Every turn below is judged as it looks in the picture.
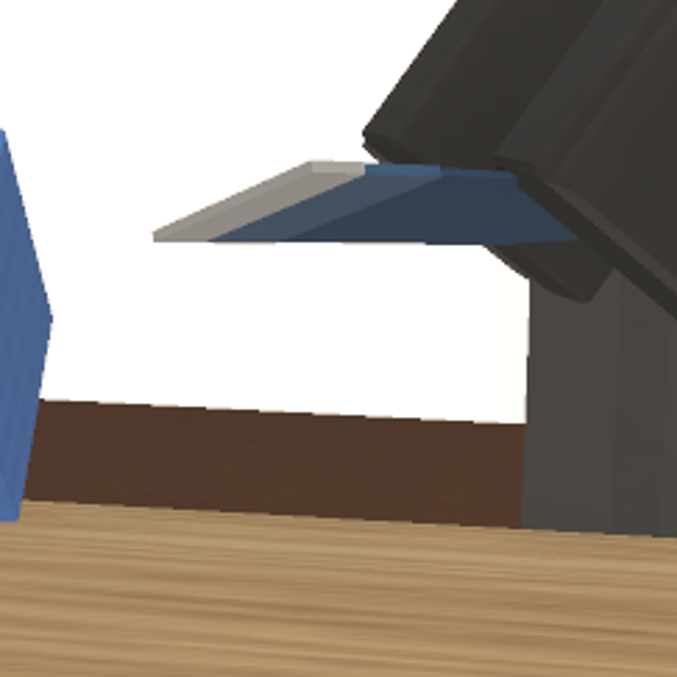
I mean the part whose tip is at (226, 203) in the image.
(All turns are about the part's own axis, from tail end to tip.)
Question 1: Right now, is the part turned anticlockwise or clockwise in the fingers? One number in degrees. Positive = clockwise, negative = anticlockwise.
-18.8
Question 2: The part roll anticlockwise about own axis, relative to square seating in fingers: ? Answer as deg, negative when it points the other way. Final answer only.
+18.8
